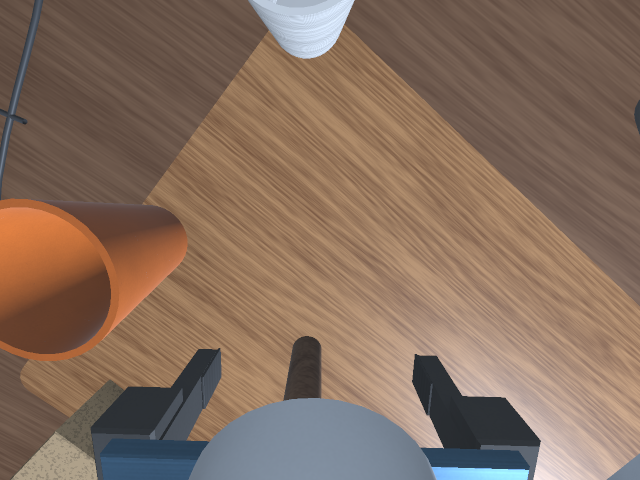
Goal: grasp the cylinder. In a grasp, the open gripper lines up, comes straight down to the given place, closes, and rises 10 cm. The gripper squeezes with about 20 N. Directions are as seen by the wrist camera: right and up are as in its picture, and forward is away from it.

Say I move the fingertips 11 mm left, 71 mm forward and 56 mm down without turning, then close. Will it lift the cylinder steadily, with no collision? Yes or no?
No

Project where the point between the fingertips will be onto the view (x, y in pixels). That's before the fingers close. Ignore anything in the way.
(301, 405)

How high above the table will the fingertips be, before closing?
36 mm

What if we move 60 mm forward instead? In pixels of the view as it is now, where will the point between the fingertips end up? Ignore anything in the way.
(318, 327)

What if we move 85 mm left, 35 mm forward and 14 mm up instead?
(168, 315)

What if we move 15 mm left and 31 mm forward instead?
(290, 342)

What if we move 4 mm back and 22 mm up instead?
(317, 319)
